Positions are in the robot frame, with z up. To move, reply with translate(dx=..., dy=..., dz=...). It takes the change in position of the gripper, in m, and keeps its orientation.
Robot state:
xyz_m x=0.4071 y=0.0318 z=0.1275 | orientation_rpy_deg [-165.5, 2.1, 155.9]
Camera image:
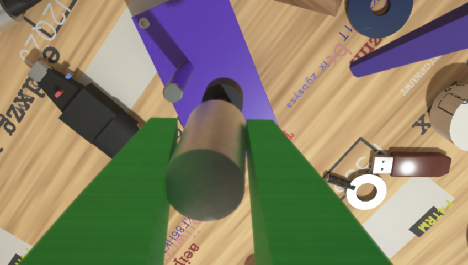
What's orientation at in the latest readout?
[-165.5, 2.1, 155.9]

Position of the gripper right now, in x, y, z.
x=0.4071 y=0.0318 z=0.1275

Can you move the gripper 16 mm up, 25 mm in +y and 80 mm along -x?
translate(dx=-0.0800, dy=0.0250, dz=0.0160)
